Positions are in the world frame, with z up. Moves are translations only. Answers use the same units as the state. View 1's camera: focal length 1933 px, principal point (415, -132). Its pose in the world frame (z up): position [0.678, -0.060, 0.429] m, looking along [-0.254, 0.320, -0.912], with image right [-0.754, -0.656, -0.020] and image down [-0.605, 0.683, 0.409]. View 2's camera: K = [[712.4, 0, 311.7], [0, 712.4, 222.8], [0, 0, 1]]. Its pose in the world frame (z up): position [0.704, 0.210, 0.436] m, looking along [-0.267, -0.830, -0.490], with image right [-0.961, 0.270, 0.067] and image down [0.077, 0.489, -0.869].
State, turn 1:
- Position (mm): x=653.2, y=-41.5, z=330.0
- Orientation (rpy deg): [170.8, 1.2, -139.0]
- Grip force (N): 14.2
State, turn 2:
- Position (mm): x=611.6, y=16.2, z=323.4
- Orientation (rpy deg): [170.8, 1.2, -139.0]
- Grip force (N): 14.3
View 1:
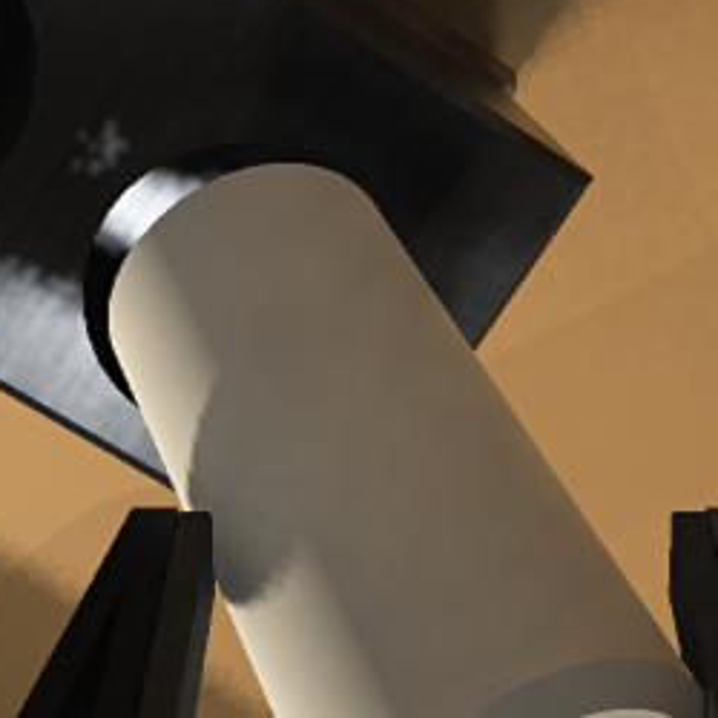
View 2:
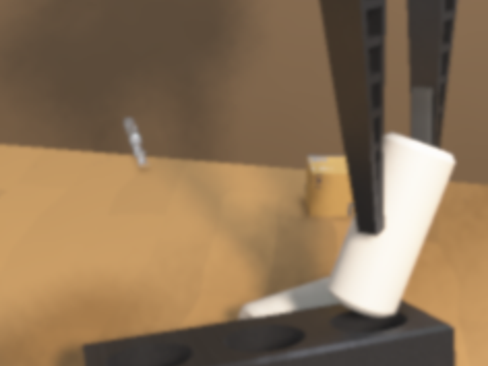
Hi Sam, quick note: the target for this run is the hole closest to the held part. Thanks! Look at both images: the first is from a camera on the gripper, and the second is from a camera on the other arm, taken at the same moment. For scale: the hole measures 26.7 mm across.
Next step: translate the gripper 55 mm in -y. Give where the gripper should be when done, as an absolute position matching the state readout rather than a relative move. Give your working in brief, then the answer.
Now at x=611.6, y=16.2, z=323.4
Move by x=0.0, y=-55.0, z=0.0
x: 611.6 + 0.0 = 611.6
y: 16.2 - 55.0 = -38.8
z: 323.4 + 0.0 = 323.4
Final answer: x=611.6, y=-38.8, z=323.4

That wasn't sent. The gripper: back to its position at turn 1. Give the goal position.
x=653.2, y=-41.5, z=330.0
